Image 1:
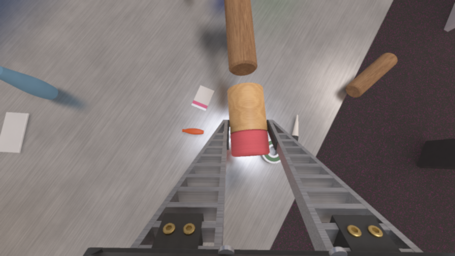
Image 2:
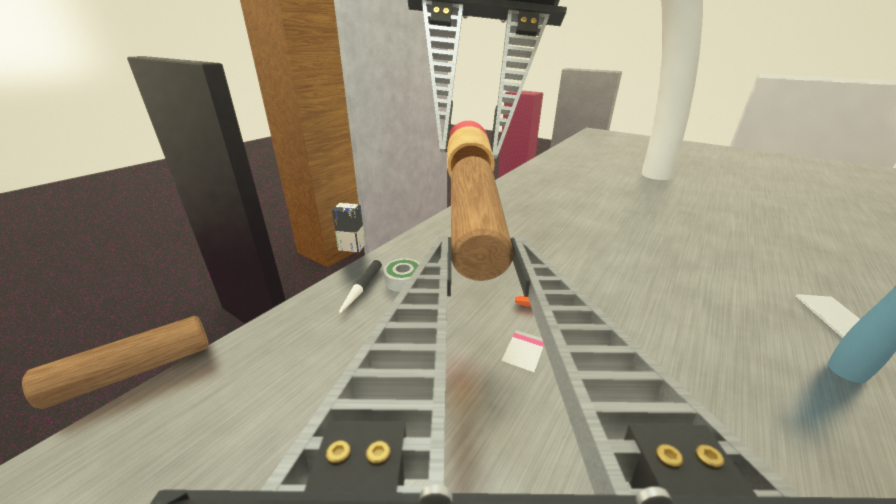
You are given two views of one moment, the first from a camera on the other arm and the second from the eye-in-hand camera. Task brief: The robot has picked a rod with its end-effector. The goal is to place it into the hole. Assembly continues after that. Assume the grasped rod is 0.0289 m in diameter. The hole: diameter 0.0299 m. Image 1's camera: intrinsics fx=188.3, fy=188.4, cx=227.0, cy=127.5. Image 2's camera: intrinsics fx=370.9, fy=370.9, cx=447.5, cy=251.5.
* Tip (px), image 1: (243, 69)
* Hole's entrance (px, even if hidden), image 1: (244, 90)
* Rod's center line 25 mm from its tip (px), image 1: (241, 47)
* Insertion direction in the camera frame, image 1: [0.06, 0.98, -0.20]
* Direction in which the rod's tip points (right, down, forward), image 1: [0.06, 0.98, -0.20]
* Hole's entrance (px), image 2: (470, 165)
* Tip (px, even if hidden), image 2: (472, 176)
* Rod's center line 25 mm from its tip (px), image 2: (473, 190)
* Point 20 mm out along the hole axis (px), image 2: (472, 175)
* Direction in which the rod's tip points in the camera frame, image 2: [0.01, -0.54, 0.84]
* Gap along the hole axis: 21.7 mm
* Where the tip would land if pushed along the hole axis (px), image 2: (470, 165)
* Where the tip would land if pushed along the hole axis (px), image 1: (245, 90)
